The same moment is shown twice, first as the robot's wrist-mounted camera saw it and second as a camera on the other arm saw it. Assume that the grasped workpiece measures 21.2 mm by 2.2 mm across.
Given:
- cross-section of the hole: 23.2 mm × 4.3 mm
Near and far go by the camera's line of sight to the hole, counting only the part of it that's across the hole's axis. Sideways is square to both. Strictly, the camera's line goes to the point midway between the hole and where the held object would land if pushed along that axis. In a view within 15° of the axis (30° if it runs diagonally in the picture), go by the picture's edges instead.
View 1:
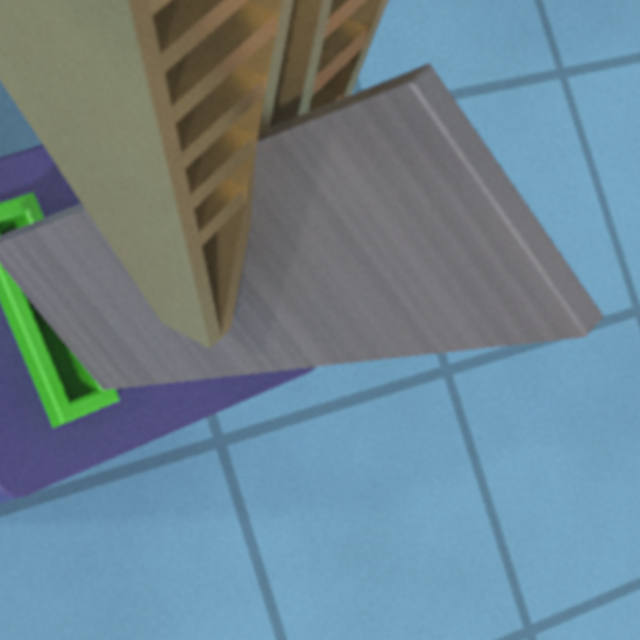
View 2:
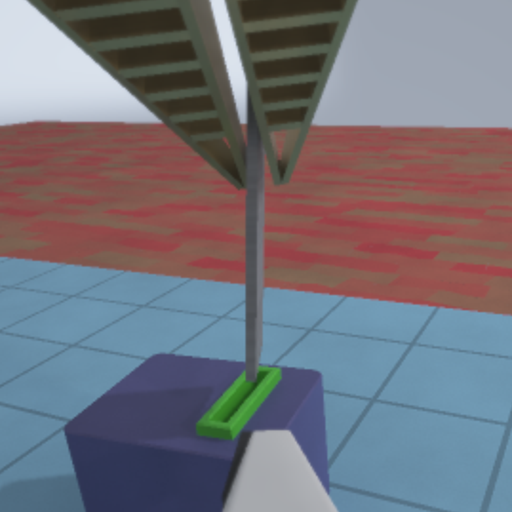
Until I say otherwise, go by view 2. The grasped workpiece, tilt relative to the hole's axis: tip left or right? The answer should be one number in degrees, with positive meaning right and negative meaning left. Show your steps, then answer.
Tip at [254, 362]
50 mm back along its center line: [256, 134]
If it were straight, that would be at [228, 135]
The difference has a component of 28.6 px right
At about 5.07 px/mm, that's 28.6 / 5.07 = 5.6 mm
Its back end leans asin(5.6 / 50) = 6° that way, so its tip points left
Answer: -6
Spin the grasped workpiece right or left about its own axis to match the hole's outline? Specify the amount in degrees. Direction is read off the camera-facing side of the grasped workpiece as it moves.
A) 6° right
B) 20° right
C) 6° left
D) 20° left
D
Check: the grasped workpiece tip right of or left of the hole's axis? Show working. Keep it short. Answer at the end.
Tip at [254, 362], hole at [241, 393]
Gap along the axis ≈ 7.6 mm
Pushed straight in, it lands at [257, 391]
Its miss has a component of 16.8 px right
Scale that way ≈ 4.36 px/mm
Offset = 16.8 / 4.36 = 3.9 mm
Answer: right
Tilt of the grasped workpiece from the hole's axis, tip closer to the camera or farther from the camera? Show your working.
If it were straight, the grasped workpiece would be seen about 63° from end-on
It's seen about 67° from end-on
Its back end leans 67 - 63 = 4° farther from the camera, so its tip points closer to the camera
Answer: closer
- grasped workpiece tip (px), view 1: [52, 314]
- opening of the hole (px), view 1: [48, 306]
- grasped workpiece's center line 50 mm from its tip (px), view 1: [261, 263]
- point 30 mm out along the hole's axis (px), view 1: [156, 242]
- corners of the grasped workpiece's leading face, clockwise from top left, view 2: [253, 345], [262, 345], [255, 382], [245, 381]
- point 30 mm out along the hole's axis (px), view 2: [225, 271]
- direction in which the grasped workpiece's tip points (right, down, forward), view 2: [-0.05, 0.95, 0.31]
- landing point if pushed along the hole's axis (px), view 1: [28, 327]
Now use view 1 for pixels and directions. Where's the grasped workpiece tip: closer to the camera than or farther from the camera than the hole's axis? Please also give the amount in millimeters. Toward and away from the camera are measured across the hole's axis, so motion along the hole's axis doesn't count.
closer, 3.8 mm
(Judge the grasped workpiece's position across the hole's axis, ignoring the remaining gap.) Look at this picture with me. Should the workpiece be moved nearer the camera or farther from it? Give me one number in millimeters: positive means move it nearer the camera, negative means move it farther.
-3.8 mm
